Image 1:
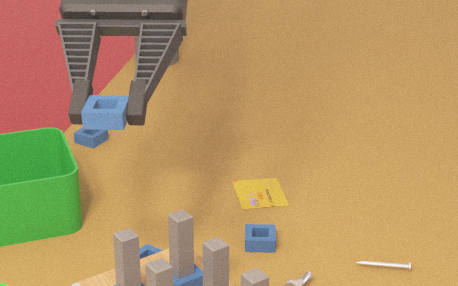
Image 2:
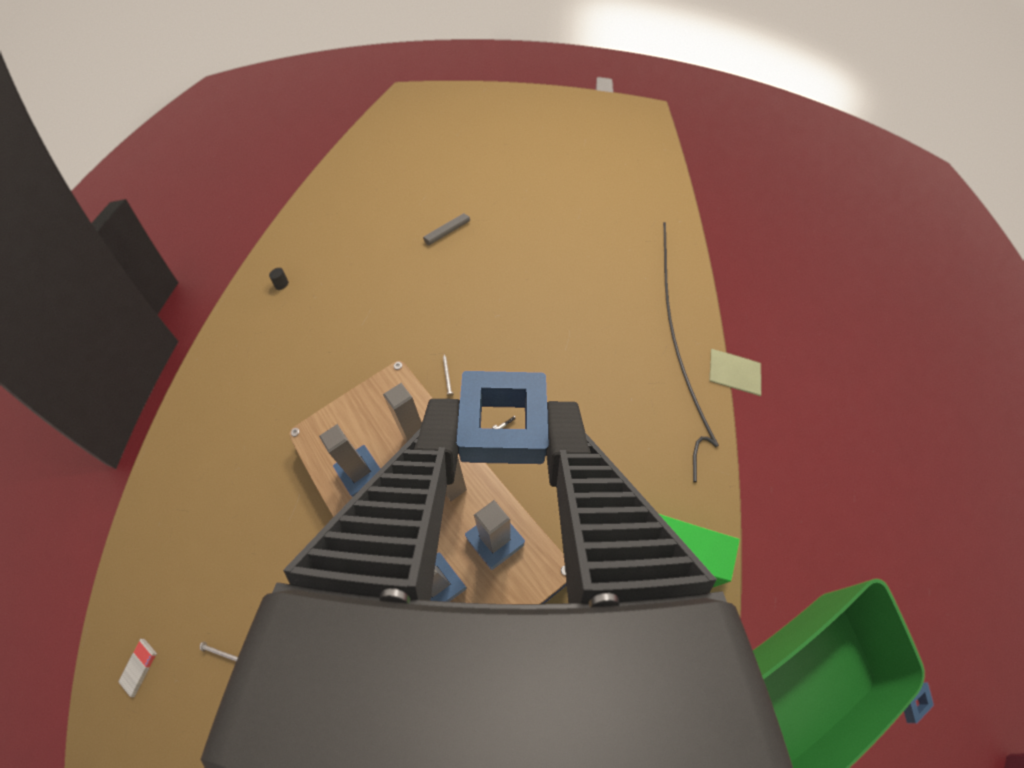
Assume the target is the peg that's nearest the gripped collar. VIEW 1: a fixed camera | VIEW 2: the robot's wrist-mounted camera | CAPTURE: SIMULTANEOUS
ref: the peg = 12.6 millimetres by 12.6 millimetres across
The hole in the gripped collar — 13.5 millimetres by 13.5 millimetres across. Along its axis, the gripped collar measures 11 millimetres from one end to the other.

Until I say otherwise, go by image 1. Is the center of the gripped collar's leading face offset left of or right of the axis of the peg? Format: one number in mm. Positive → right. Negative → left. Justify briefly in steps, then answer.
Leading end at [107, 120], peg at [125, 233]
Gap along the axis ≈ 85.0 mm
Pushed straight on, it lands at [114, 237]
Its miss has a component of 11.3 px left
Scale that way ≈ 1.53 px/mm
Offset = 11.3 / 1.53 = 7.4 mm
So: -7.4
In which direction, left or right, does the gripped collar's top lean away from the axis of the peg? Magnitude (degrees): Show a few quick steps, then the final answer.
Leading end at [107, 120]
10 mm back along its center line: [106, 106]
If it were straight, that would be at [106, 105]
The difference has a component of 0.4 px left
At about 1.66 px/mm, that's 0.4 / 1.66 = 0.2 mm
Its top leans asin(0.2 / 10) = 1° that way, so its leading end points right
So: Left, 1°
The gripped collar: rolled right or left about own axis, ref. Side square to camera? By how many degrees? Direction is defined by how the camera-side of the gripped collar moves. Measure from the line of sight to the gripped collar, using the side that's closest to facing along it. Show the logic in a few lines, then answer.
Across its leading end, its midline runs from [87, 120] to [127, 121]
Square to the camera, that would run from [86, 122] to [128, 119]
So it's rolled about 14° left
So: Left, 14°
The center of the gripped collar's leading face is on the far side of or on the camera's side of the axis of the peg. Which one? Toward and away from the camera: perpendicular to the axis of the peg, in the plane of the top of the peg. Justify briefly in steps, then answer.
Image 1: leading end at [107, 120], peg at [125, 233]
Image 2: leading end at [502, 426], peg at [491, 516]
Let g be the gap along the axis, d the offset away from image 1's camera, and s the offset to the right in image 1
s ≈ -7.4 mm
In image 1 it looks 69.6 mm out along the axis: 0.85 g + 0.53 d = 69.6
In image 2 it looks 27.0 mm out along the axis: 0.27 g - 0.96 d - 0.05 s = 27.0
Solving: g = 84.4 mm, d = -4.0 mm
So: Camera's side
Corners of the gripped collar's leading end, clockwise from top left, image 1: [91, 111], [131, 112], [124, 130], [82, 129]
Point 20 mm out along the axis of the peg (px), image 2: [490, 504]
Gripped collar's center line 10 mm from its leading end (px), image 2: [503, 410]
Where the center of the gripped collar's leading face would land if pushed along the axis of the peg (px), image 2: [505, 505]
